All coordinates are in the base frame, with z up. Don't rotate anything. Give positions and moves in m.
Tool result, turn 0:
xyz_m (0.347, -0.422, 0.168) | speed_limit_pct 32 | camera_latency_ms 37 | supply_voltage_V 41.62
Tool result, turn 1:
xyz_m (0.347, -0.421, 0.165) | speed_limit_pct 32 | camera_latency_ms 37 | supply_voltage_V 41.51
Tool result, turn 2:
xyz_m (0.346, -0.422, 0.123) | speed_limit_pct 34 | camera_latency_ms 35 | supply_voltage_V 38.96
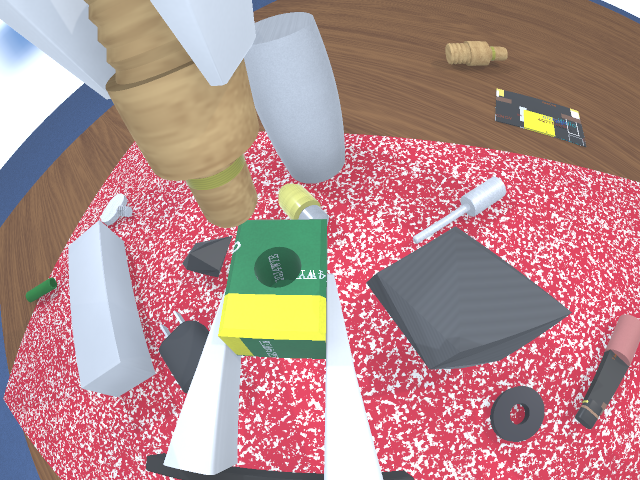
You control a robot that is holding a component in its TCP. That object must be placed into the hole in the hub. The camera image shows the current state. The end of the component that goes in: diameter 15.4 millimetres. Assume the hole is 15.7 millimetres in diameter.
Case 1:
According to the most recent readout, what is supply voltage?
38.96 V

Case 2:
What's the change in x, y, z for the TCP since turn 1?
(-0.001, -0.001, -0.042)
